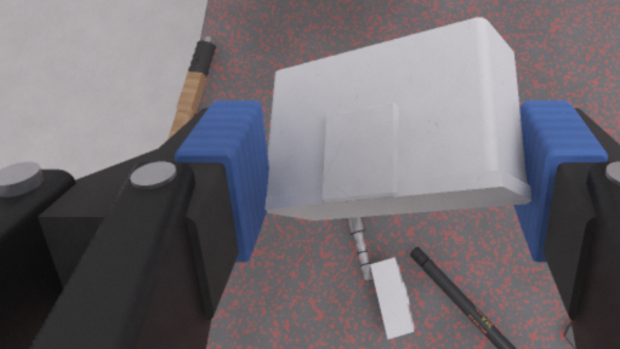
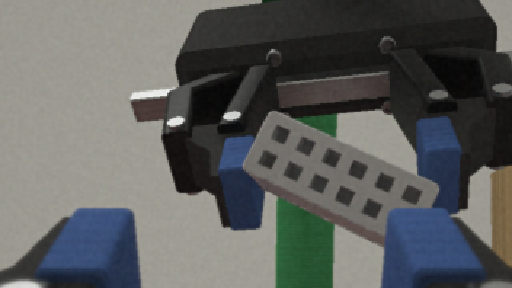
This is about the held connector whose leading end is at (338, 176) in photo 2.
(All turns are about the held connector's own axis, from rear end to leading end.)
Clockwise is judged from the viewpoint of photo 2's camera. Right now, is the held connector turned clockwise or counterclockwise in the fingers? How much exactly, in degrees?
clockwise, 30.4°
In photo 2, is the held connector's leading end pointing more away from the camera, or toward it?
toward
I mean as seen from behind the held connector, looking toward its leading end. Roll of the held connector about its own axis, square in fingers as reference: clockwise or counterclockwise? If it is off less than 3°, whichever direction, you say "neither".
counterclockwise
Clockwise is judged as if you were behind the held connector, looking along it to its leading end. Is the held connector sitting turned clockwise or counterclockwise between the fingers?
counterclockwise
